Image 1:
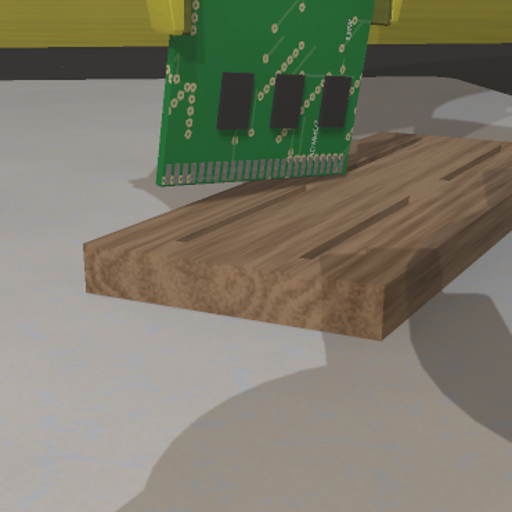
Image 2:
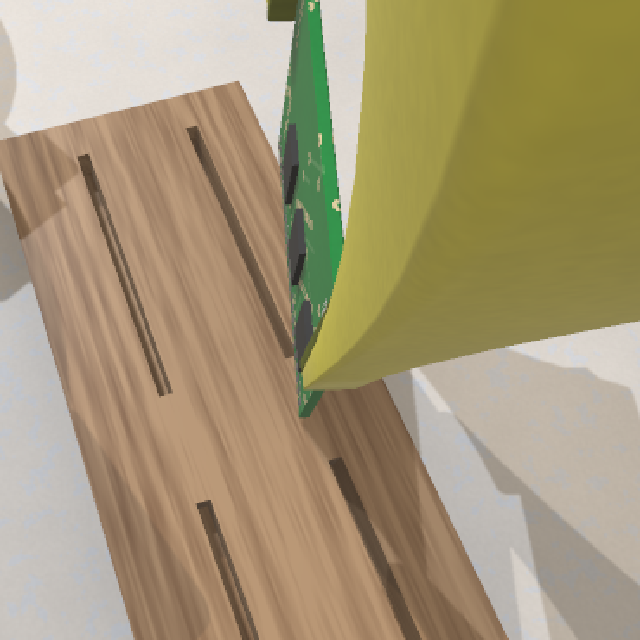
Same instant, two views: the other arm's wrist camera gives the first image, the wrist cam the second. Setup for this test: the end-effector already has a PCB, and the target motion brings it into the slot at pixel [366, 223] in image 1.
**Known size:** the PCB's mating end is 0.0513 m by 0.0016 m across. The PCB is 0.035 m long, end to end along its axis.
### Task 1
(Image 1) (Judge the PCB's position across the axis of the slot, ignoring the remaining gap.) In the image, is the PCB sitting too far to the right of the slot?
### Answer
No

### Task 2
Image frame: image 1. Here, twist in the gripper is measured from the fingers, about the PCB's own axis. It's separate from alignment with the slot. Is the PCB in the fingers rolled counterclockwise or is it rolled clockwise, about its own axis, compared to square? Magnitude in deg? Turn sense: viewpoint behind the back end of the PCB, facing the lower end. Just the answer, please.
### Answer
0 degrees

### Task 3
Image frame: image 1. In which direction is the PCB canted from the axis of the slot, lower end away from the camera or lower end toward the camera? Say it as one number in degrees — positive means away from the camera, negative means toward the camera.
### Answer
0

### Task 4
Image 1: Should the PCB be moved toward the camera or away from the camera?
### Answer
toward the camera

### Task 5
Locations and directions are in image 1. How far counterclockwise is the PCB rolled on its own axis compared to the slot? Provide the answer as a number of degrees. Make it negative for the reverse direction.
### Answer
-17
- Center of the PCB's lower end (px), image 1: (258, 179)
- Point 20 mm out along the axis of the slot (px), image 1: (372, 105)
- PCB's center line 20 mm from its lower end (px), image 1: (273, 71)
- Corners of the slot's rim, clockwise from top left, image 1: (298, 257), (409, 195), (420, 197), (312, 259)
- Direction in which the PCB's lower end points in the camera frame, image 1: [-0.14, 0.90, 0.41]
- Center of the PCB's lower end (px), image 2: (292, 272)
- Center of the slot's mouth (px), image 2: (121, 265)
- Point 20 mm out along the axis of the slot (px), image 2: (112, 189)
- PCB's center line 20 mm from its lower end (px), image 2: (308, 206)
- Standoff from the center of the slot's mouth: 3.1 mm
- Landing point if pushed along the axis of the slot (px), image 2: (288, 282)
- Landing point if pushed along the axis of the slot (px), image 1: (258, 195)

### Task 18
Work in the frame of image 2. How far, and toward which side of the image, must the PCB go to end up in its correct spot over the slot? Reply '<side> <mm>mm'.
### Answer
left 30.0mm

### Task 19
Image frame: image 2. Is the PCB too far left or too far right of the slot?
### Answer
right
